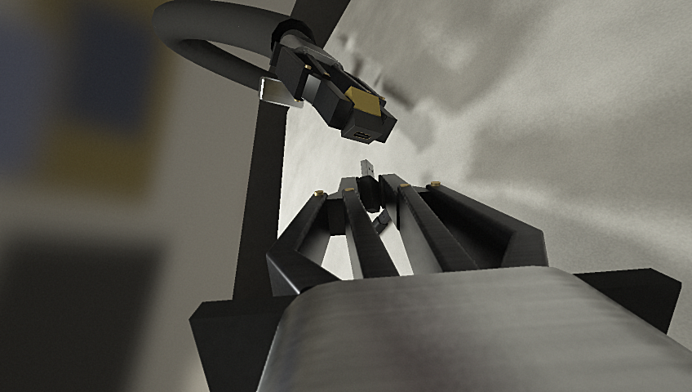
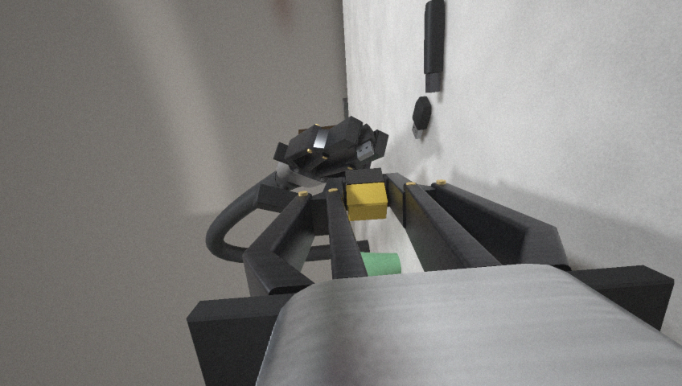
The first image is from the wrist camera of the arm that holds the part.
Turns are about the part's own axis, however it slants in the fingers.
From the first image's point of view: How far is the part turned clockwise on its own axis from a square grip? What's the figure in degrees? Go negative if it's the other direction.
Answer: -26

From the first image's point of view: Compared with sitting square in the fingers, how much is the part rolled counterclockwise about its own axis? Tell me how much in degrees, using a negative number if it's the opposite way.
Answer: 26

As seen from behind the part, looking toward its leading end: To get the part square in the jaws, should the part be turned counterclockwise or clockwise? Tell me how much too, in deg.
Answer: clockwise, 26°

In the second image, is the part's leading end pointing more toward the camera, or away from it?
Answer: toward
